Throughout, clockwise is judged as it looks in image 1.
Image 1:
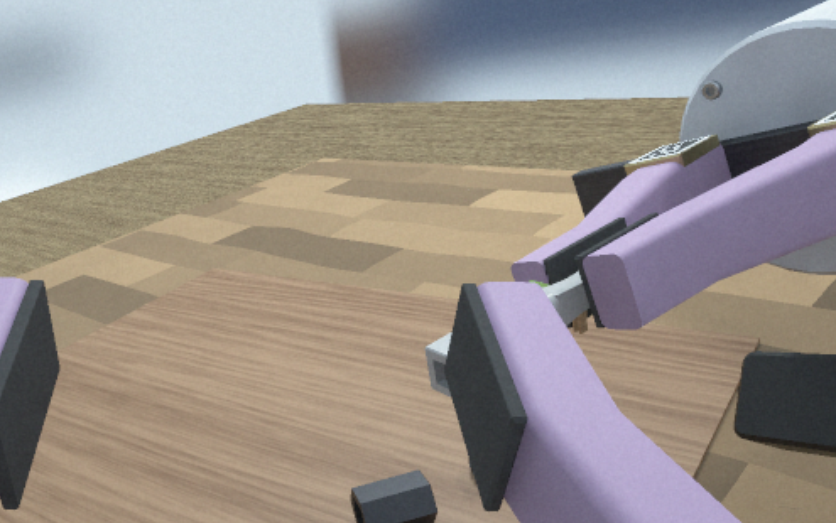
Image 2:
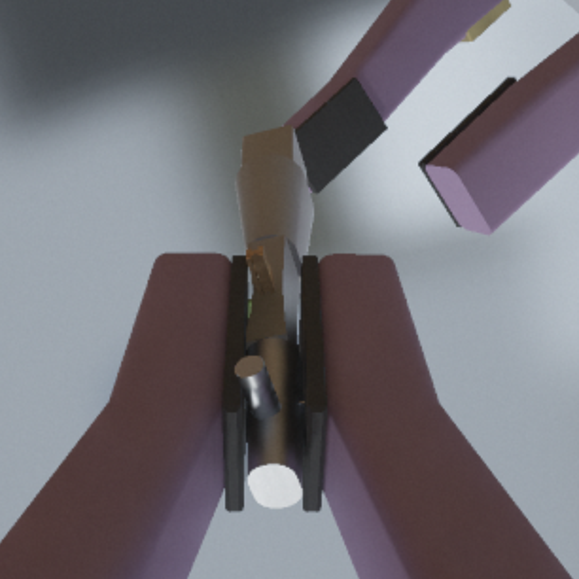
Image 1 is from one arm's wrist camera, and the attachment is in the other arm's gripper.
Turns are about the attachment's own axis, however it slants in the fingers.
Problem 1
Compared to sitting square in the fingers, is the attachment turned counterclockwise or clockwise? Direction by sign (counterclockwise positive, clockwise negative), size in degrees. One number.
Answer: -16
